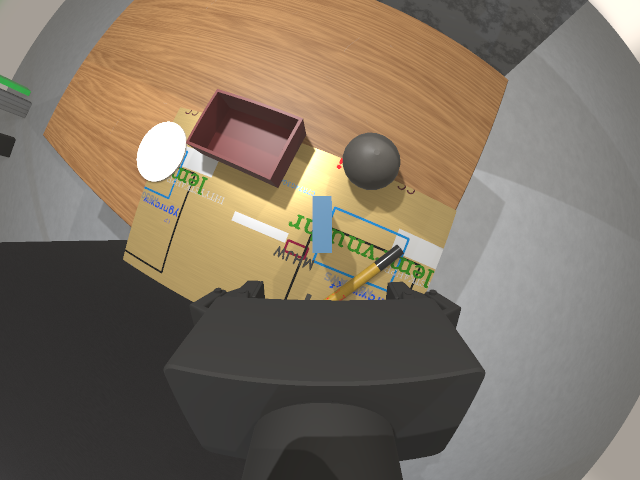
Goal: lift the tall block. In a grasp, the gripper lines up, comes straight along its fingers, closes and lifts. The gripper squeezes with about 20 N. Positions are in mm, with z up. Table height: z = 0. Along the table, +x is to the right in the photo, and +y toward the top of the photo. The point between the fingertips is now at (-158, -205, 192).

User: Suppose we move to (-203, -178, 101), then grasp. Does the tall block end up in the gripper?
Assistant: No.

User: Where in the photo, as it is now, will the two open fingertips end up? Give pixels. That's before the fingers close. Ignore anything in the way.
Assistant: (242, 247) and (319, 248)

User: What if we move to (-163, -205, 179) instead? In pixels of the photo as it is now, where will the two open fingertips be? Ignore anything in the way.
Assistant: (261, 291) and (374, 293)

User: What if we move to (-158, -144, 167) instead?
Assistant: (272, 205) and (379, 206)

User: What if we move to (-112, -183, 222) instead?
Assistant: (338, 267) and (473, 265)

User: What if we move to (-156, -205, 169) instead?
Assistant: (274, 289) and (381, 290)

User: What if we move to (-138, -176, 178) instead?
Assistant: (298, 250) and (410, 250)

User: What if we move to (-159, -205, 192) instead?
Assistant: (263, 296) and (384, 297)

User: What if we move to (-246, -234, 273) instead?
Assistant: (81, 365) and (201, 405)

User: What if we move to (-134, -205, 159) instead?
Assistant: (305, 287) and (405, 286)
